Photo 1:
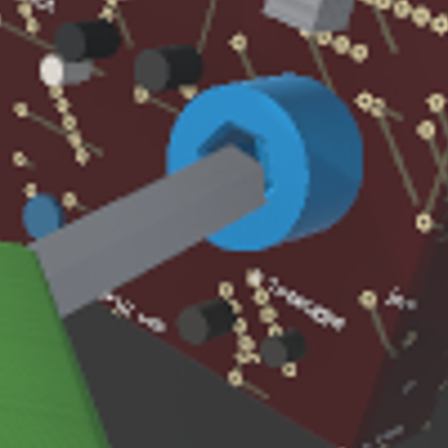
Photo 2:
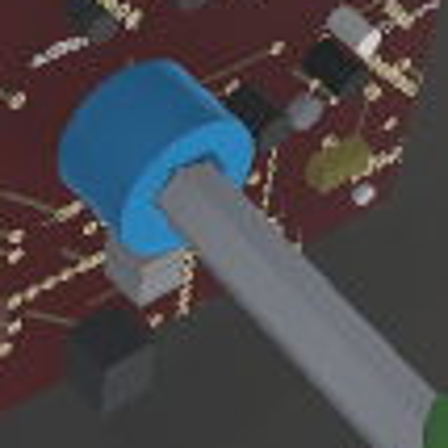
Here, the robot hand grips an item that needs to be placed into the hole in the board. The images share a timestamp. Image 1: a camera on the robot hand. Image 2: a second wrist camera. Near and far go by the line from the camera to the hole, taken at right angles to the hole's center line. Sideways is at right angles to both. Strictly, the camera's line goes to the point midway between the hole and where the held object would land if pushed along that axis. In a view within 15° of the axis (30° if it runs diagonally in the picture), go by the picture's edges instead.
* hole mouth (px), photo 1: (235, 168)
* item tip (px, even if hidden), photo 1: (236, 181)
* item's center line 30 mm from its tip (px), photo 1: (84, 261)
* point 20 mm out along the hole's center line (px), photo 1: (126, 194)
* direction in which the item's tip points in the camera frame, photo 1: [0.63, -0.27, 0.73]
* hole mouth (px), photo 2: (188, 189)
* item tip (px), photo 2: (186, 189)
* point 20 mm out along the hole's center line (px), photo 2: (303, 300)
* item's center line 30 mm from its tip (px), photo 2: (343, 356)
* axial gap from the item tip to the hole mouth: 1 mm
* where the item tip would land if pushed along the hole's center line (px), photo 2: (182, 185)
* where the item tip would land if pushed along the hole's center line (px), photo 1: (240, 180)

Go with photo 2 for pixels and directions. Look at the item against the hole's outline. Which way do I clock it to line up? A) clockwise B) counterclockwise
B

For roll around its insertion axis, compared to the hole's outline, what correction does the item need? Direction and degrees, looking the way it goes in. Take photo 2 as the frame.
Counterclockwise 10°

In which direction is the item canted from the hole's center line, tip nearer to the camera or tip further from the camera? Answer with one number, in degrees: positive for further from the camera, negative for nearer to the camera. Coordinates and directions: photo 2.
+8

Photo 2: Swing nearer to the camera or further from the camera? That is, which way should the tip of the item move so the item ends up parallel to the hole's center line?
nearer

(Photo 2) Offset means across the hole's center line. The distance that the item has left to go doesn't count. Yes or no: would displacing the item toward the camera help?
No

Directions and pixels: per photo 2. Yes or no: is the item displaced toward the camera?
Yes

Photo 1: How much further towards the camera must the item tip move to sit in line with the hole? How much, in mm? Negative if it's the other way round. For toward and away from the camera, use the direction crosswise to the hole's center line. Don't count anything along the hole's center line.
0
